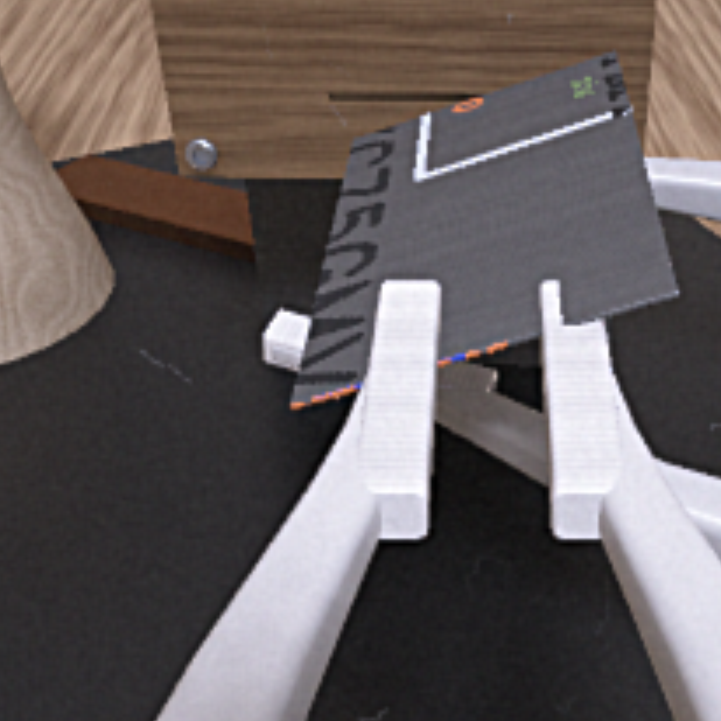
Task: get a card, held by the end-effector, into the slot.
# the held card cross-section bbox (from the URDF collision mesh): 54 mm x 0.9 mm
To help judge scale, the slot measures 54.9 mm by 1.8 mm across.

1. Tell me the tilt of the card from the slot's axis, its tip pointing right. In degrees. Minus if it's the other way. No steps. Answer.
-1

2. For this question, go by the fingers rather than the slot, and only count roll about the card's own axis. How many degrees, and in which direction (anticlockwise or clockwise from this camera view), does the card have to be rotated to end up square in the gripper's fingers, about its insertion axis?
20°, clockwise

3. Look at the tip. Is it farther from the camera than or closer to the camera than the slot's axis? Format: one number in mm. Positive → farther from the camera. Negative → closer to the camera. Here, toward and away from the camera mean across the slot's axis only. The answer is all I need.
-1

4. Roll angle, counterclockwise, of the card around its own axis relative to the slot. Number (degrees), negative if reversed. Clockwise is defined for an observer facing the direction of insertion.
20

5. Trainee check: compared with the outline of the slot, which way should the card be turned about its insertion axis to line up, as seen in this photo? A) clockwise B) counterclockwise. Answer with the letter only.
A

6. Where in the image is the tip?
(482, 97)

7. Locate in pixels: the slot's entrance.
(468, 97)

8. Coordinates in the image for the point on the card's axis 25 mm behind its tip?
(481, 153)

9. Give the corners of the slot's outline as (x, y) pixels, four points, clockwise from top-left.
(330, 92), (606, 94), (606, 103), (331, 100)

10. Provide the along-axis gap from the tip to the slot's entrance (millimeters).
1

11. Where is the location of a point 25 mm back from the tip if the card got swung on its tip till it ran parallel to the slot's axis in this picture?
(478, 152)

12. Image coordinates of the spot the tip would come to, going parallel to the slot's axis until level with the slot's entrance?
(482, 95)
